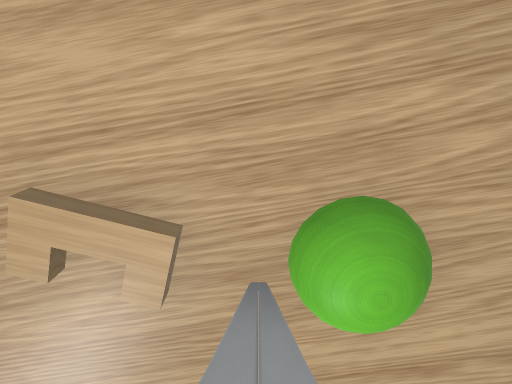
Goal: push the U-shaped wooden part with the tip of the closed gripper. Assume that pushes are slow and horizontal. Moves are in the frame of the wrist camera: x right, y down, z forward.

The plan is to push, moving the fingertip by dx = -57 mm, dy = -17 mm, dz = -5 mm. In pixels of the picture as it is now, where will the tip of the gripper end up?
(143, 252)

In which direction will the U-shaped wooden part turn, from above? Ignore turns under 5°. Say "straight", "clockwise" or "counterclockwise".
straight

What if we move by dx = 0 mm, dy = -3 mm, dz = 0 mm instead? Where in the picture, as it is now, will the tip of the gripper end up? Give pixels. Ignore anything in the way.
(258, 279)
